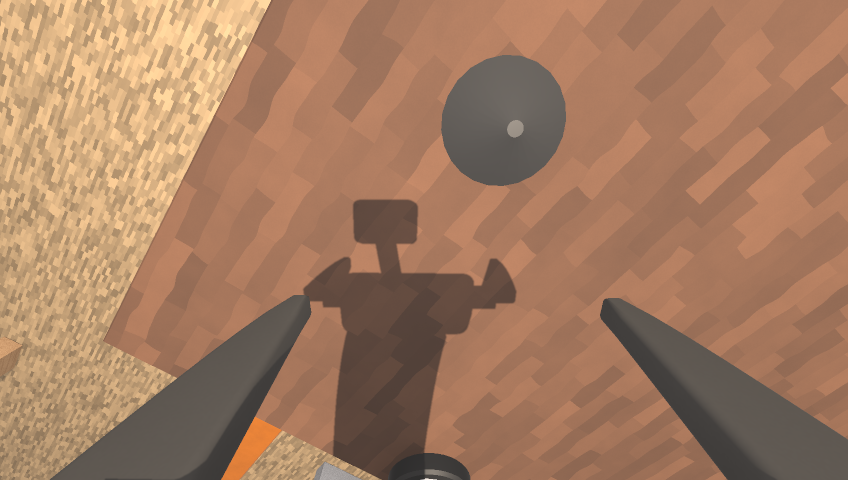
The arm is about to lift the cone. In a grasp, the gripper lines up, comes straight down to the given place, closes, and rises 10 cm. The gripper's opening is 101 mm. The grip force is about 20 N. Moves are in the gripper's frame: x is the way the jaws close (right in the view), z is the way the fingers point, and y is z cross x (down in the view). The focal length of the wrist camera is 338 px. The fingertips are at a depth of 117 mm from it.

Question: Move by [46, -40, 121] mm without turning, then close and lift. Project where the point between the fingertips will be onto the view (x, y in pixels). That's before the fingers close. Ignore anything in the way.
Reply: [515, 145]

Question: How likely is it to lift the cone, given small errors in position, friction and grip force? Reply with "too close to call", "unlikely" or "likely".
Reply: unlikely

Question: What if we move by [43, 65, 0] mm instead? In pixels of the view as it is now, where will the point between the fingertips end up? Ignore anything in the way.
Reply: [550, 440]

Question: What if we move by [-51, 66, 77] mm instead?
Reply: [362, 326]
